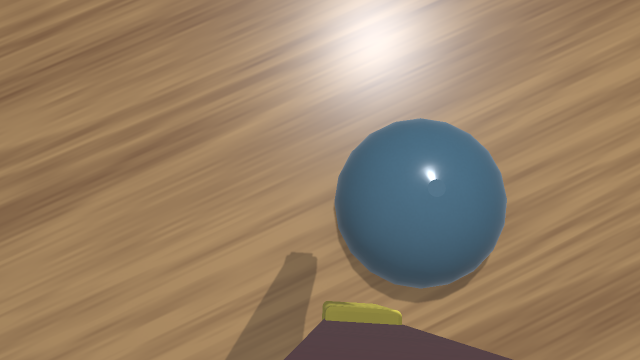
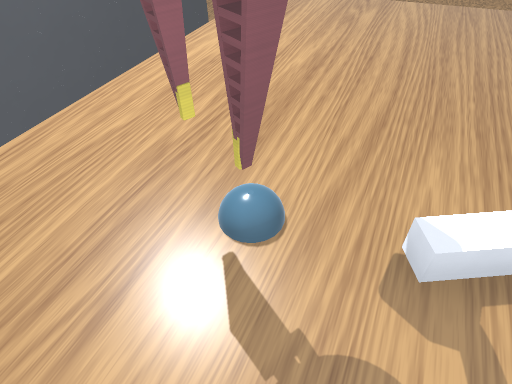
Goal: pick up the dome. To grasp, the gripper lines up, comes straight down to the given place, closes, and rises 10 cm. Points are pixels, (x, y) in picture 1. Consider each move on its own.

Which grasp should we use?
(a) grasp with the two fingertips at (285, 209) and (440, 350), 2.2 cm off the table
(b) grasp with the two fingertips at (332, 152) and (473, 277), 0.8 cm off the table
(b)
